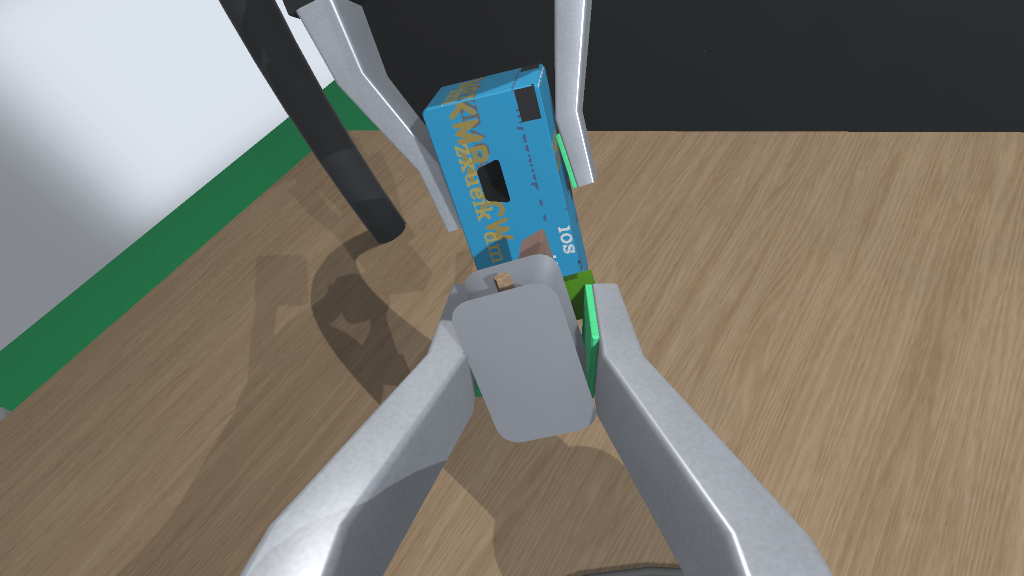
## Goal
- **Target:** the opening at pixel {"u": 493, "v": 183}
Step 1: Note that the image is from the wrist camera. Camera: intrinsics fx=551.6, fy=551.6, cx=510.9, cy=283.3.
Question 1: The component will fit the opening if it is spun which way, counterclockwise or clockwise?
clockwise
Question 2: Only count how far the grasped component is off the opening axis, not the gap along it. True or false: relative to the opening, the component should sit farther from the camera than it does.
False
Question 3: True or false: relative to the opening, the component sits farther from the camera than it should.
True
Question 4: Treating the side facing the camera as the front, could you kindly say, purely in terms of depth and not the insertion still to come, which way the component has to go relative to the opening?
Toward the front
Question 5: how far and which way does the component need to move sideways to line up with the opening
17.2 mm left
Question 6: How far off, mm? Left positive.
-17.2 mm
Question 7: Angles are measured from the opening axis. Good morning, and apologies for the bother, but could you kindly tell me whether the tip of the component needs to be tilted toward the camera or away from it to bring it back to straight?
Toward
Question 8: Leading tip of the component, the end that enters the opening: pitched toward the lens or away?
Away
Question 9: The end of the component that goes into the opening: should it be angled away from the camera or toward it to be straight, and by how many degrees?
Toward the camera, 11.4°
